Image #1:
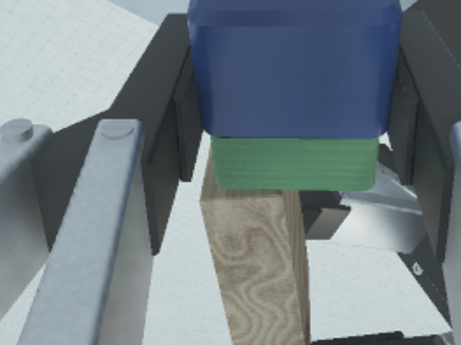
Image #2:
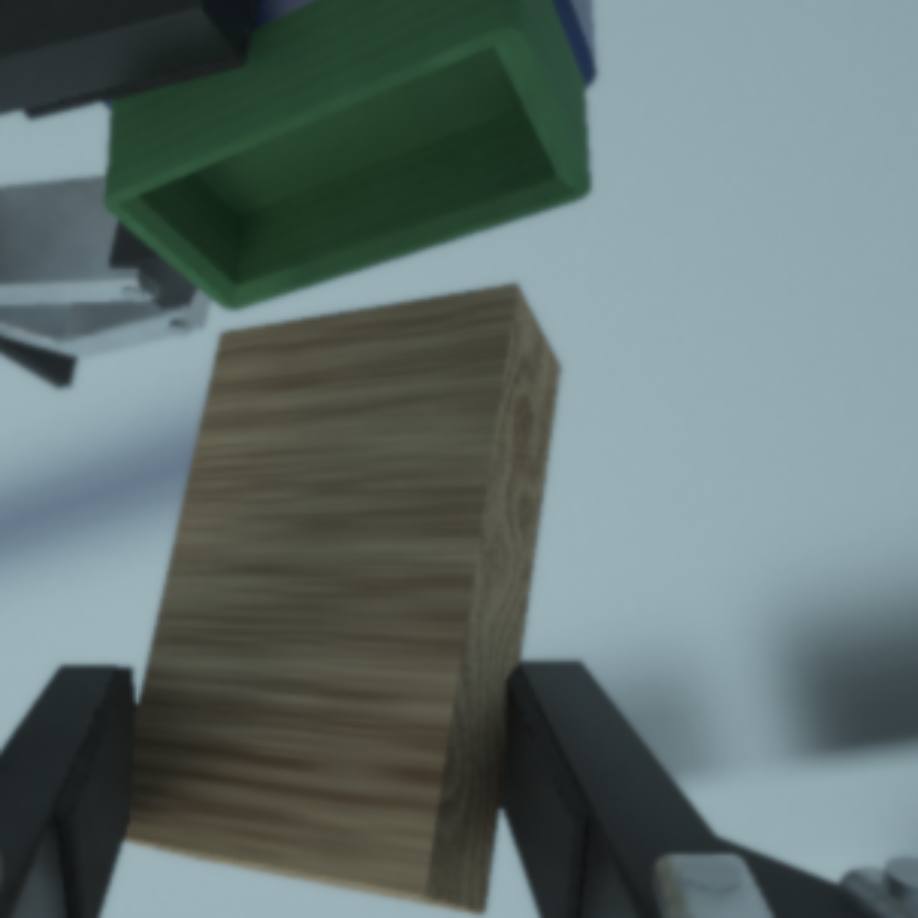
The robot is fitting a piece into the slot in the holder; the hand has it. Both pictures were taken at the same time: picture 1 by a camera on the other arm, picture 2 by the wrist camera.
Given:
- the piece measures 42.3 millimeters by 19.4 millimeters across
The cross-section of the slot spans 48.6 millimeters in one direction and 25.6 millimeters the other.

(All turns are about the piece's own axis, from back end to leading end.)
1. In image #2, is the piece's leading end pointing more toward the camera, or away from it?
Away
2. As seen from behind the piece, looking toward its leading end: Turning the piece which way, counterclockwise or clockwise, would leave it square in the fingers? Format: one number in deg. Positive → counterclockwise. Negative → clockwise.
-27
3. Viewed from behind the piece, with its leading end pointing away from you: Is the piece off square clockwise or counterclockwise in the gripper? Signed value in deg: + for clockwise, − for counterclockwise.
-27
